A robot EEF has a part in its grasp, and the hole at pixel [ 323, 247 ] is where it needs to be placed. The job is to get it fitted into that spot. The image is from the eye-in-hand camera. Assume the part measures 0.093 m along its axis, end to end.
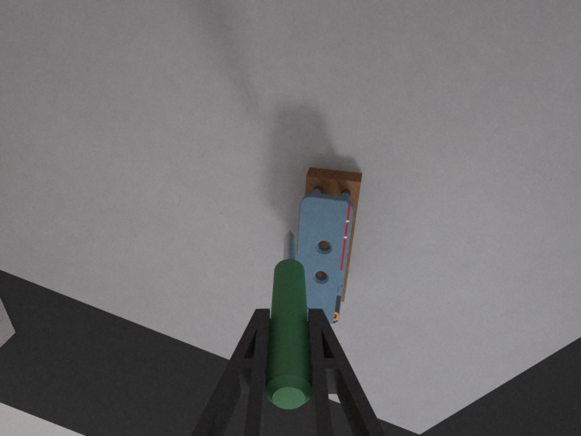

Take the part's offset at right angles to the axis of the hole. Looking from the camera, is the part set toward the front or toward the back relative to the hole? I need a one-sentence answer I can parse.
It is set toward the front.

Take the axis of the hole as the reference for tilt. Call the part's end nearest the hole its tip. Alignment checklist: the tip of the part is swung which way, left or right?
left

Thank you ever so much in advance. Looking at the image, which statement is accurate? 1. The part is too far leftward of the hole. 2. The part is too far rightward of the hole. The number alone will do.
1

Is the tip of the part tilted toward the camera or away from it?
away

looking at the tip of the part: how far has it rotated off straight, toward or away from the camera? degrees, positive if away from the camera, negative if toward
+4°

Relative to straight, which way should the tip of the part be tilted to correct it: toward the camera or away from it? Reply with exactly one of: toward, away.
toward
